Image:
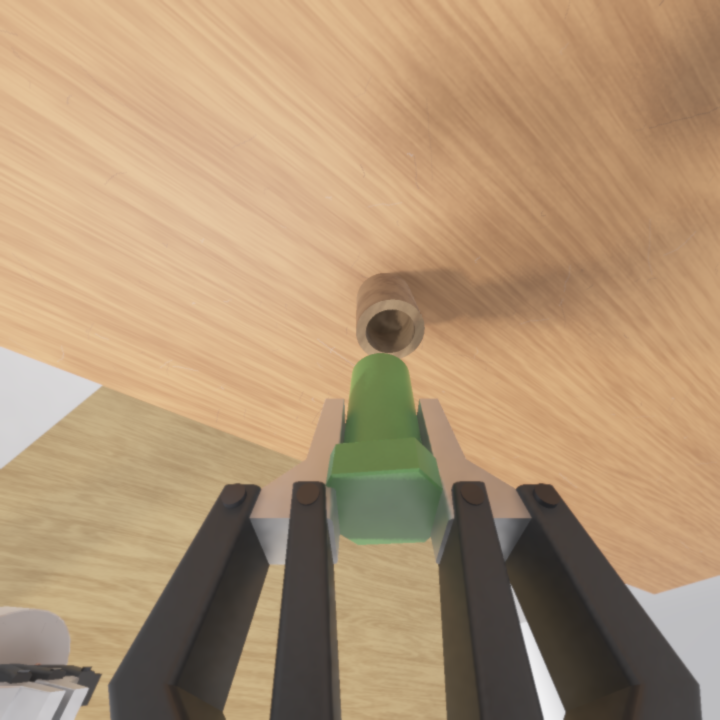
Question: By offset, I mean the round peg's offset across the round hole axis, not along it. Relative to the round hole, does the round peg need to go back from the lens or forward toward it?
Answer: Forward toward the lens, 2.2 mm.
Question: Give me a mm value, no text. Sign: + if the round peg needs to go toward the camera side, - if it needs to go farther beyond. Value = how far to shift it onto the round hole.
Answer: 2.2
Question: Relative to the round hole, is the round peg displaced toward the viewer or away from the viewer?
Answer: Away from the viewer
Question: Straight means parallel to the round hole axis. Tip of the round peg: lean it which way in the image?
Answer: Left
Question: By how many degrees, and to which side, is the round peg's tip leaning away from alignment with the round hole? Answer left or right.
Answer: 3 degrees, right
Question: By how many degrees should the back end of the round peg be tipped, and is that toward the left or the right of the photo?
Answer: 3°, toward the right.
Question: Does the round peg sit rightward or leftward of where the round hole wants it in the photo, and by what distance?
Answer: Leftward, 7.2 mm
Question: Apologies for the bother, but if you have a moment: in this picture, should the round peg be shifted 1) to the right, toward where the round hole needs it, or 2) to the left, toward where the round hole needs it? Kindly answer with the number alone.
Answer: 1
